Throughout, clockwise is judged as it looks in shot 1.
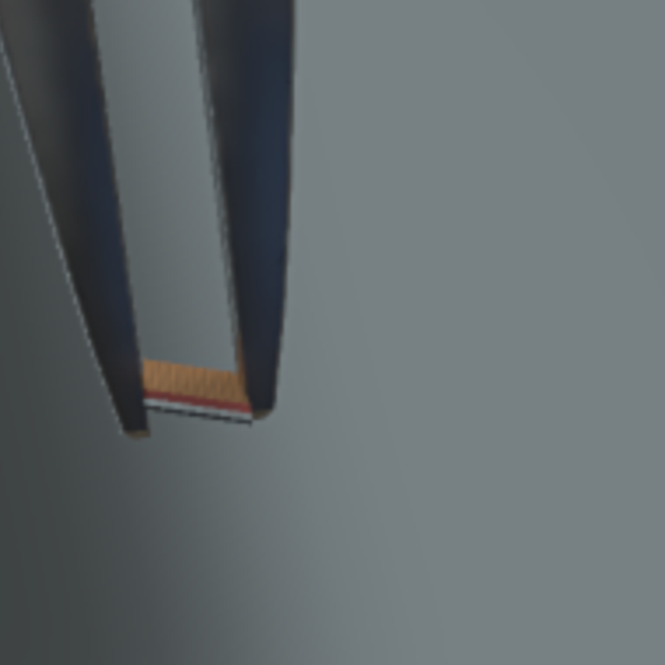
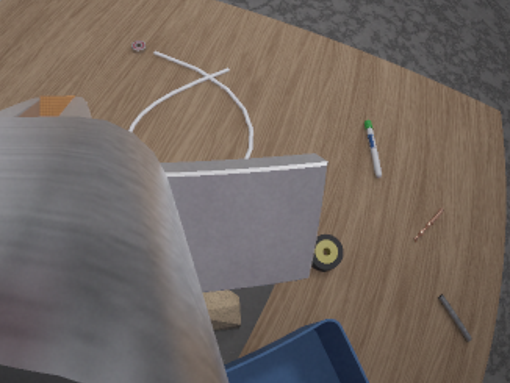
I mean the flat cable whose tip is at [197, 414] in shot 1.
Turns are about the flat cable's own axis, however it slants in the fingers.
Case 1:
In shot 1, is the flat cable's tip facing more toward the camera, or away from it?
Toward
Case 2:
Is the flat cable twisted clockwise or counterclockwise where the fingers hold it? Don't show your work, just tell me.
Clockwise
